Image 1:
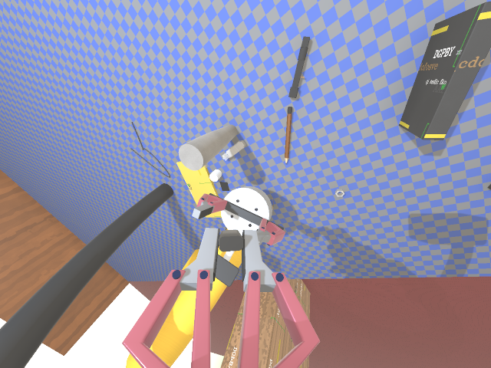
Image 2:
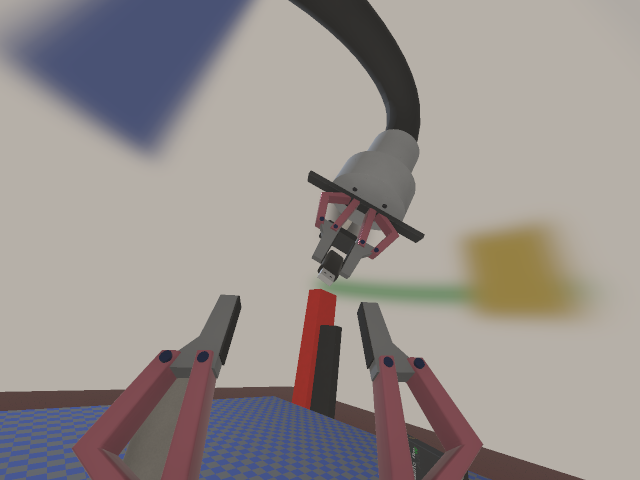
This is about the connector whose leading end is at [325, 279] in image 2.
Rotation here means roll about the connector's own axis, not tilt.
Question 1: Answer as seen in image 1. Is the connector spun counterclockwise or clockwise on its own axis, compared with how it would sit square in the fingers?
counterclockwise
